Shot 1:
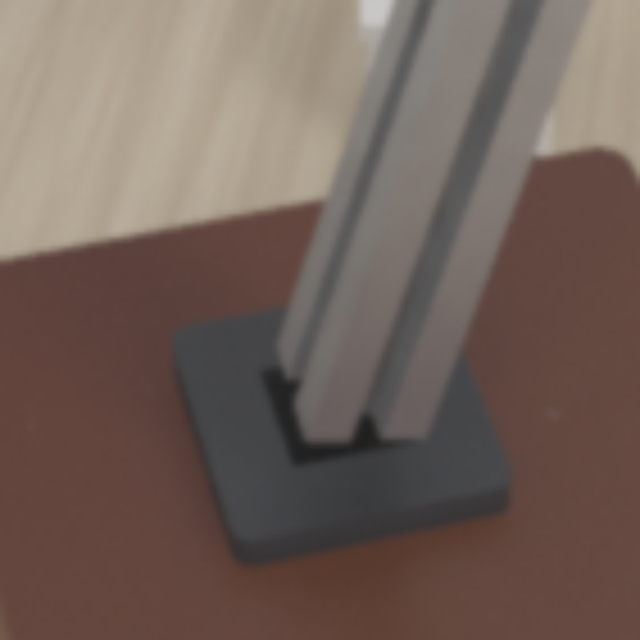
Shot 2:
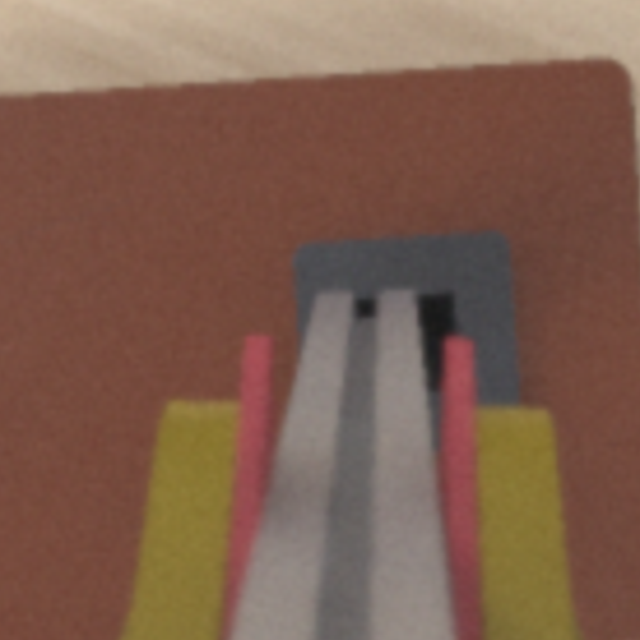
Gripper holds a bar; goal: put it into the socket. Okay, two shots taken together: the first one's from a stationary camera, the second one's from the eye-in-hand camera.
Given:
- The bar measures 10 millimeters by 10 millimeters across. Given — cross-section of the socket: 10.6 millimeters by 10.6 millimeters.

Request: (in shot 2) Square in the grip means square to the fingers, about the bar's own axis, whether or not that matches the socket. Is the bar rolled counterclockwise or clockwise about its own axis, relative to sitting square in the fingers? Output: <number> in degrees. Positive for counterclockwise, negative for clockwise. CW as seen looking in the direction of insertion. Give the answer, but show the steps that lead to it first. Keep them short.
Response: Across its lower end, its midline runs from (319, 341) to (415, 338)
Square in the fingers, that would run from (319, 338) to (415, 340)
So it's rolled about 3° counterclockwise
=> 3
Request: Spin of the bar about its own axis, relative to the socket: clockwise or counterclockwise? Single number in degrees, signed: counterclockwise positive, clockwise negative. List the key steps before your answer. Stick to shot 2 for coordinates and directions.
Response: Across its lower end, its midline runs from (319, 341) to (415, 338)
Matched to the socket, that would run from (319, 342) to (415, 336)
So it's rolled about 2° clockwise
=> -2
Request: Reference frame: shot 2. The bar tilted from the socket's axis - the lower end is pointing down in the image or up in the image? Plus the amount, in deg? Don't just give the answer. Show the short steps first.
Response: Lower end at (367, 339)
50 mm back along its center line: (362, 442)
If it were straight, that would be at (366, 290)
The difference has a component of 151.0 px down in the image
At about 12.81 px/mm, that's 151.0 / 12.81 = 11.8 mm
Its upper end leans asin(11.8 / 50) = 14° that way, so its lower end points up in the image
=> up, 14 degrees
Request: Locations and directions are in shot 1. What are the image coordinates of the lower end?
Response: (350, 391)
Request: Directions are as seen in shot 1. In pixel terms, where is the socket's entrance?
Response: (338, 405)
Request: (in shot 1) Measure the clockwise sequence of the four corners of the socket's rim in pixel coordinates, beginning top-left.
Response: (259, 370), (382, 345), (419, 441), (293, 467)
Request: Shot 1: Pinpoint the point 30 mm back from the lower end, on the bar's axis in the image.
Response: (451, 109)
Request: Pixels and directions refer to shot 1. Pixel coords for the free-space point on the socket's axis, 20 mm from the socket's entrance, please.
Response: (343, 229)
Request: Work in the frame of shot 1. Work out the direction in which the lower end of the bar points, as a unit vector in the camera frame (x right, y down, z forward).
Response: [-0.25, 0.81, 0.53]
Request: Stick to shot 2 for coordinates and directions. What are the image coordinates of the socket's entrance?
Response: (407, 344)
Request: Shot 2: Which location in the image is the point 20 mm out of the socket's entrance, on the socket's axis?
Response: (411, 329)
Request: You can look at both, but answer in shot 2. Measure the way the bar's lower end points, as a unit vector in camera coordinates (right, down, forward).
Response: [-0.02, -0.26, 0.96]
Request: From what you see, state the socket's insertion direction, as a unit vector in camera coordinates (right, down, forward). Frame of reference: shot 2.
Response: [-0.03, -0.03, 1.00]
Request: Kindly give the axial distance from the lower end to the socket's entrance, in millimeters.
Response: 6.3 mm
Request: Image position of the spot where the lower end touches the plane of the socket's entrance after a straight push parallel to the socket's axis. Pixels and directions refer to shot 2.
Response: (367, 344)
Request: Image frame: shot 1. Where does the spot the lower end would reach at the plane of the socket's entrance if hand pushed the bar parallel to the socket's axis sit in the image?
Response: (348, 445)
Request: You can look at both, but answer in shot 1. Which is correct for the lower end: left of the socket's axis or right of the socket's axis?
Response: right
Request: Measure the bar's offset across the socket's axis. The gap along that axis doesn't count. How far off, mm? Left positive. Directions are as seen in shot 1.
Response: -0.9 mm
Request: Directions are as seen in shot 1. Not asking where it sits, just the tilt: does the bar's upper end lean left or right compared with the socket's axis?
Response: right
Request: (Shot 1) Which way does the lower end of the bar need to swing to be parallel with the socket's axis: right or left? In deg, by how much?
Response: right, 13 degrees
